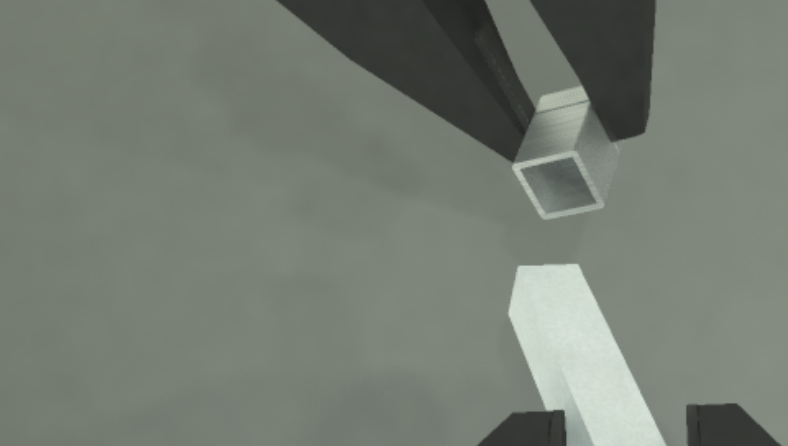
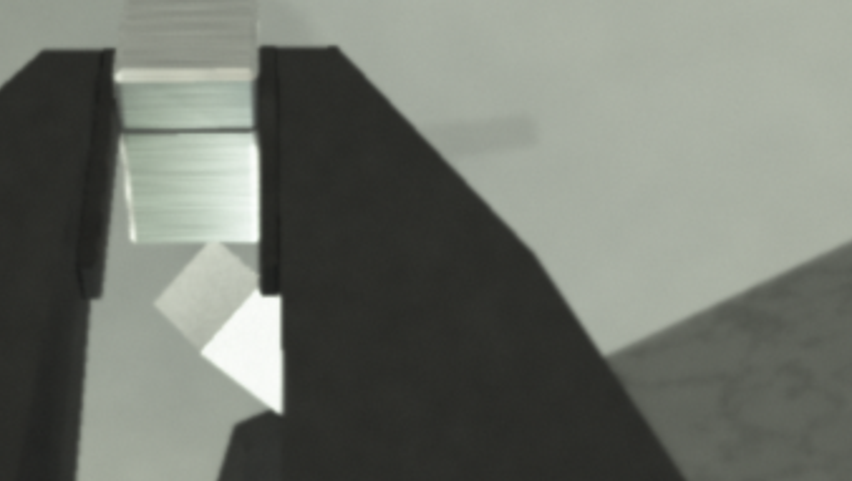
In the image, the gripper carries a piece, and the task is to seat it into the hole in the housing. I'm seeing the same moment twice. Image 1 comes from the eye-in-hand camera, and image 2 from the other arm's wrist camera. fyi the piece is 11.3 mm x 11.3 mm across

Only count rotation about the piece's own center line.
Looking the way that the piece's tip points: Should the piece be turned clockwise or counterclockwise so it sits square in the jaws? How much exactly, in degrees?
counterclockwise, 19°
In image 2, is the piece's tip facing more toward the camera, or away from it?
toward
